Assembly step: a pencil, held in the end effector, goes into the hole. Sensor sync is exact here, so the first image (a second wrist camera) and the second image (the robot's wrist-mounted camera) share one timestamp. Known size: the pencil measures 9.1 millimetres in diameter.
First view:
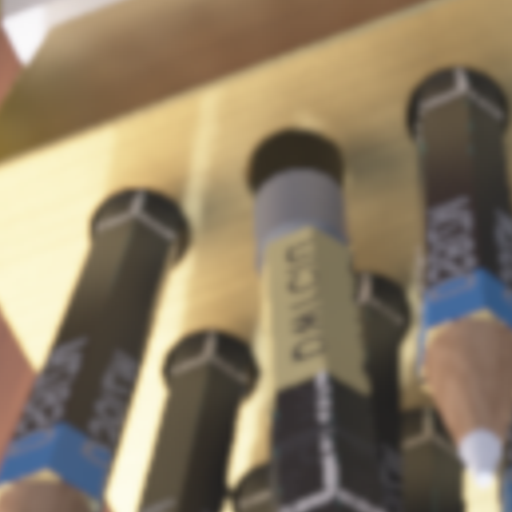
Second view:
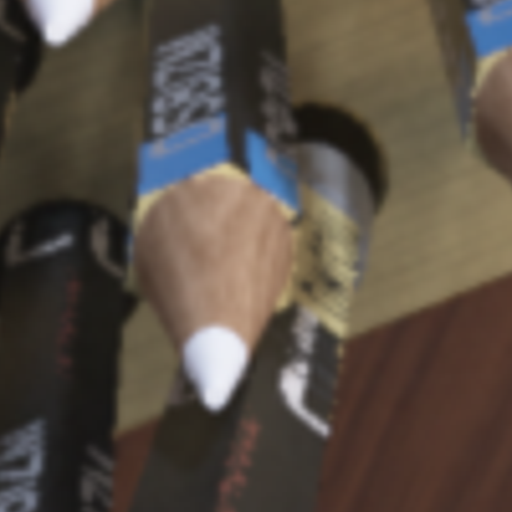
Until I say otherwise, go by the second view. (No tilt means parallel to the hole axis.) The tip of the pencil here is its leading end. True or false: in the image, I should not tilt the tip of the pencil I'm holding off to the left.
False

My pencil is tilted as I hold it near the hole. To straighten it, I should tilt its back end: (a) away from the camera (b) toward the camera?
a

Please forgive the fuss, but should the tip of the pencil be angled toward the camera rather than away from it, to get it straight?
Yes

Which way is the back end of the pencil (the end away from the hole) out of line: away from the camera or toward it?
Toward it
